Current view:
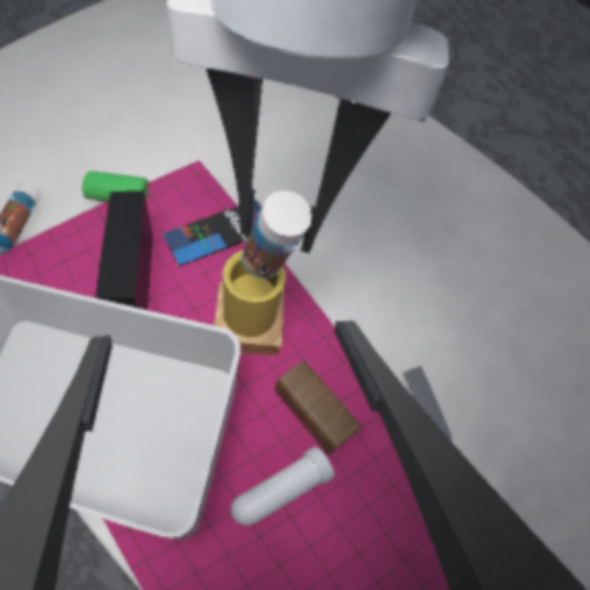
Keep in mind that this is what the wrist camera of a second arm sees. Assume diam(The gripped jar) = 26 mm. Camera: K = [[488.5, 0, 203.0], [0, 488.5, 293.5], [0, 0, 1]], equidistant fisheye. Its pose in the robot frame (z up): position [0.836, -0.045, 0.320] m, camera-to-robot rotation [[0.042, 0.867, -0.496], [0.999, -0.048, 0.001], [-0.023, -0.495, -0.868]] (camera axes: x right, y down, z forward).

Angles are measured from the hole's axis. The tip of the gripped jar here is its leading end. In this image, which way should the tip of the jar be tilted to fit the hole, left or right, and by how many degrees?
Right, 8 degrees
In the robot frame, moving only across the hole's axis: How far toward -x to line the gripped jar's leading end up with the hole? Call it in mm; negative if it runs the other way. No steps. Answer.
-2
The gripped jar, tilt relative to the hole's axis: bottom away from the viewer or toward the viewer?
away
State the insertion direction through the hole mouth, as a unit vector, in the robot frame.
[0.00, 0.00, -1.00]
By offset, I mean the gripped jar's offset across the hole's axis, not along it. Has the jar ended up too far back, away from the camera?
Yes
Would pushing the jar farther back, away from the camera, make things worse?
Yes
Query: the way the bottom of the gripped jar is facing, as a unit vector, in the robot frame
[-0.24, -0.09, -0.97]
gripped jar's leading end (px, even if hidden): (261, 259)
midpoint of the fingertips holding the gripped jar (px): (275, 241)
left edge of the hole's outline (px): (230, 271)
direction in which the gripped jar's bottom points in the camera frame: [-0.08, 0.27, 0.96]
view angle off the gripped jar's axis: 23 degrees
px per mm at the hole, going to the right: 1.6
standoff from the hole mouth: 14 mm
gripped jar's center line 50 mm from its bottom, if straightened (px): (268, 208)
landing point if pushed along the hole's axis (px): (260, 271)
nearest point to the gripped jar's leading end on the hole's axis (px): (255, 262)
